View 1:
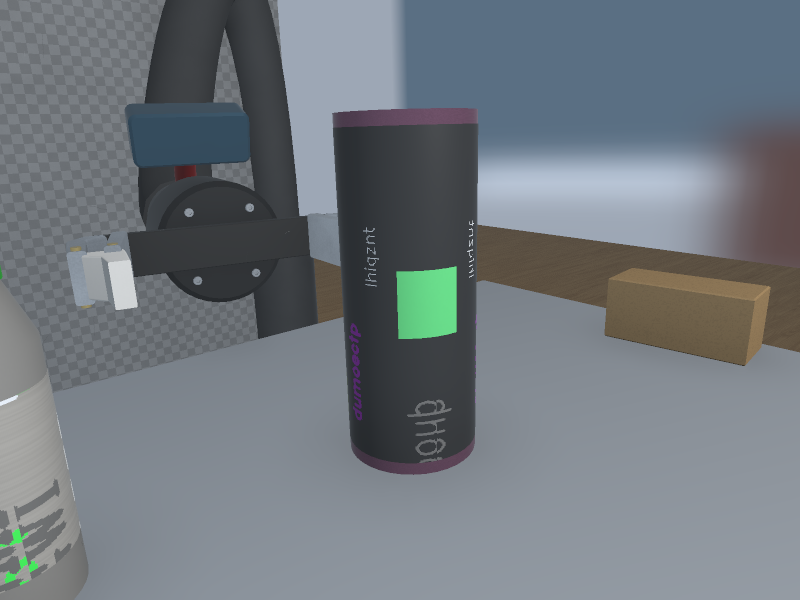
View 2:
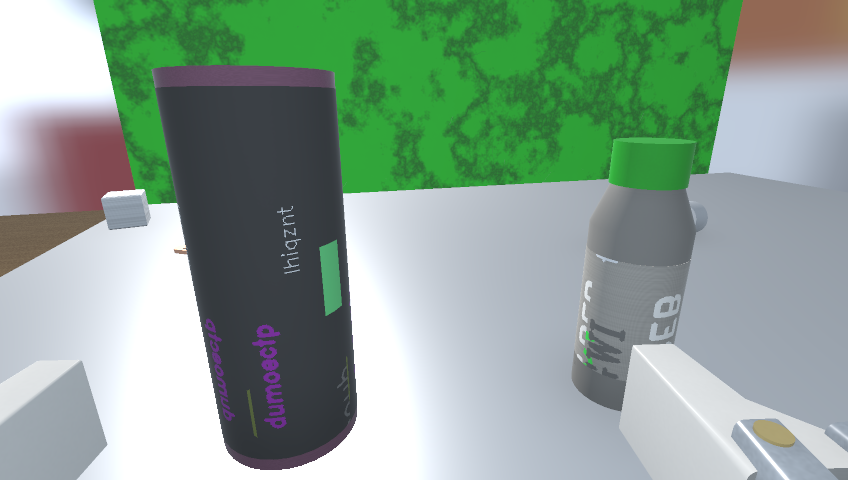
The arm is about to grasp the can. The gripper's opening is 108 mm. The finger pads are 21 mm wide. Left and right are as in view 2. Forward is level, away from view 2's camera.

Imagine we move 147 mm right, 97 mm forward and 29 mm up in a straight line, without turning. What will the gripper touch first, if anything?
The bottle
